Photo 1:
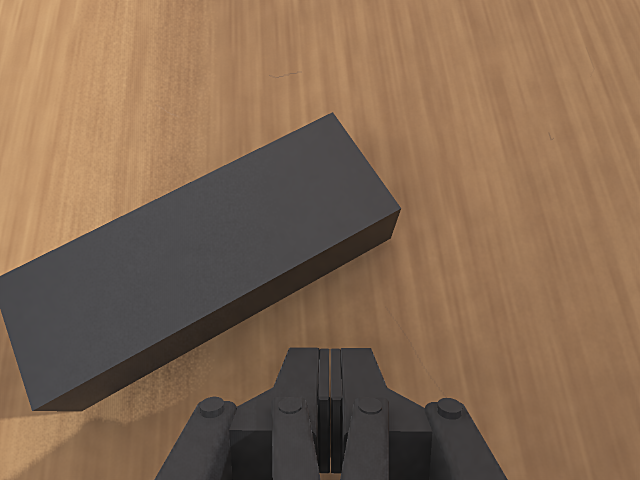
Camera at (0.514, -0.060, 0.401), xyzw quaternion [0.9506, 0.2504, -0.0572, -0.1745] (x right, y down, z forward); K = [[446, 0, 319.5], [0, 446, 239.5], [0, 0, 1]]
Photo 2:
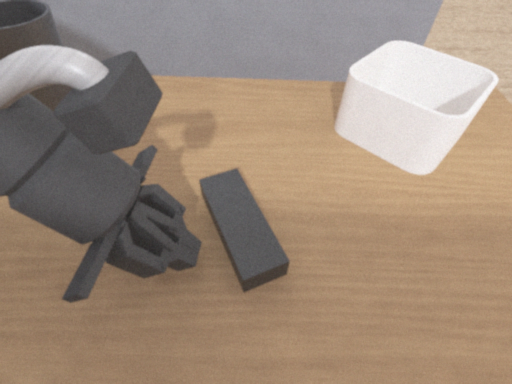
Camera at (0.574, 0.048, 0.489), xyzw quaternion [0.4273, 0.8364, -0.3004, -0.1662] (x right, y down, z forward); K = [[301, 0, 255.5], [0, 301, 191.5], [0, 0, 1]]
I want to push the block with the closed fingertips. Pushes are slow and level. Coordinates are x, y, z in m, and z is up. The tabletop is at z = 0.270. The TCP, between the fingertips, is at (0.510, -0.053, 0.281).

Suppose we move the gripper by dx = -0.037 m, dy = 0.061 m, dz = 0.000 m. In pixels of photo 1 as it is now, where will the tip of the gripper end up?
(321, 143)

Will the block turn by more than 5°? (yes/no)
yes

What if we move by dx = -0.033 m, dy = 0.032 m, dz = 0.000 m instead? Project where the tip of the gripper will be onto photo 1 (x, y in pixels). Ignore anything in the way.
(284, 223)
